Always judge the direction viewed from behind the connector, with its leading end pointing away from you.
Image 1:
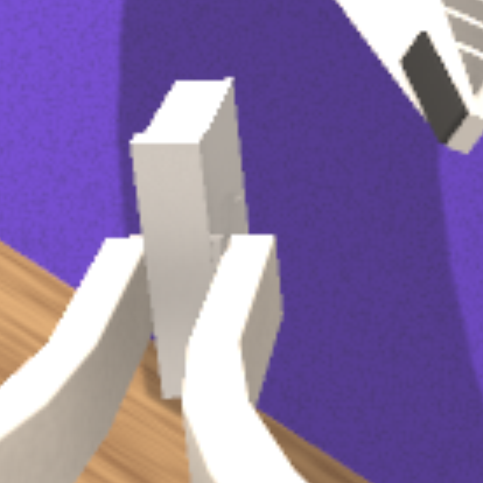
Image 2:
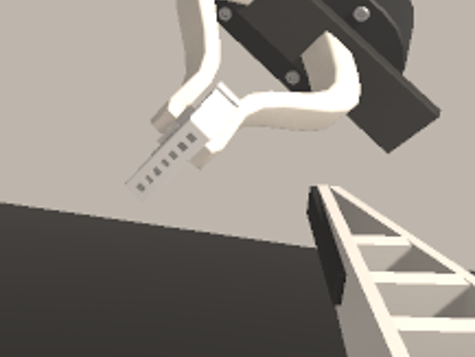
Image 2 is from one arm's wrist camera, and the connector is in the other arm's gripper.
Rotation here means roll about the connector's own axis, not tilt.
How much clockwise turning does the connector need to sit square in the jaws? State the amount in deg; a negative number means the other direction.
0
